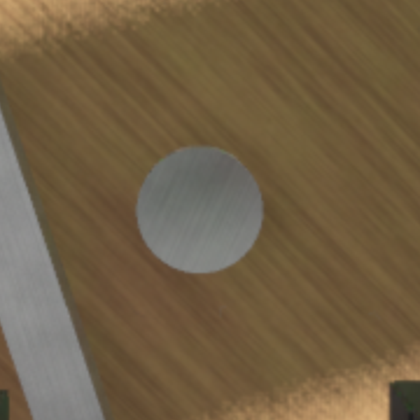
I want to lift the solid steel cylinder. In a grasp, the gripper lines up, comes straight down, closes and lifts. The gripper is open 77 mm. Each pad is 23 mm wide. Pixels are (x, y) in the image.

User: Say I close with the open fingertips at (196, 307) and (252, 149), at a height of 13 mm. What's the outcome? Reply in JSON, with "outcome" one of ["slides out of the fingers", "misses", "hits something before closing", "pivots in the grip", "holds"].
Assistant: {"outcome": "holds"}
